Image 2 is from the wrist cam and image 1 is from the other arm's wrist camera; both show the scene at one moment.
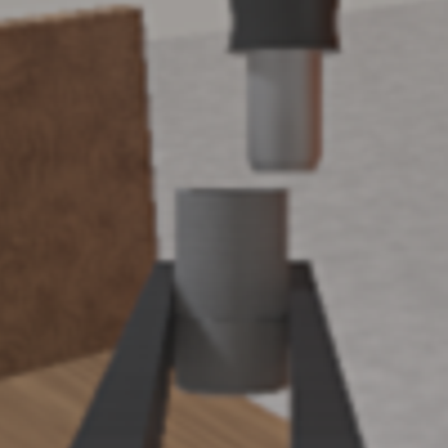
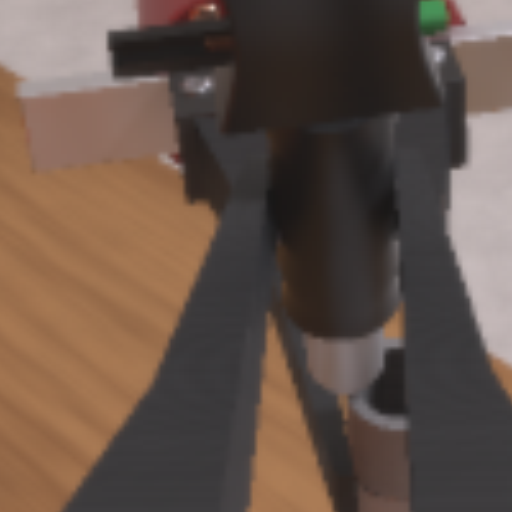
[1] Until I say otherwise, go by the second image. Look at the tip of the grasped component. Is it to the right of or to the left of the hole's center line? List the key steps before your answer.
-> Leading end at [346, 368], hole at [401, 382]
Gap along the axis ≈ 2.0 mm
Pushed straight in, it lands at [347, 379]
Its miss has a component of 53.6 px left
Scale that way ≈ 8.41 px/mm
Offset = 53.6 / 8.41 = 6.4 mm
So: Left

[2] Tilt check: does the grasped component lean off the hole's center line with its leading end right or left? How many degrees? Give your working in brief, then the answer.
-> Leading end at [346, 368]
50 mm back along its center line: [325, 57]
If it were straight, that would be at [325, 57]
The difference has a component of 0.0 px left
At about 10.27 px/mm, that's 0.0 / 10.27 = 0.0 mm
Its rear end leans asin(0.0 / 50) = 0° that way
So: 0°
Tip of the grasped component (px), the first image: [284, 172]
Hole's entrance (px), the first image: [231, 189]
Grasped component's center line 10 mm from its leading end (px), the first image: [284, 86]
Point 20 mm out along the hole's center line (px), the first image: [231, 19]
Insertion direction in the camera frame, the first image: [0.00, 1.00, 0.08]
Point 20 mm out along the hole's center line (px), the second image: [397, 273]
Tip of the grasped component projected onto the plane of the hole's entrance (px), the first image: [284, 189]

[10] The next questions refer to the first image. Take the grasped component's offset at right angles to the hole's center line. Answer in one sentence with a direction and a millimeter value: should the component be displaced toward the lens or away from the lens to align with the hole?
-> It should be displaced 1.6 mm away from the lens.

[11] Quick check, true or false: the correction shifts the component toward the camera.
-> False
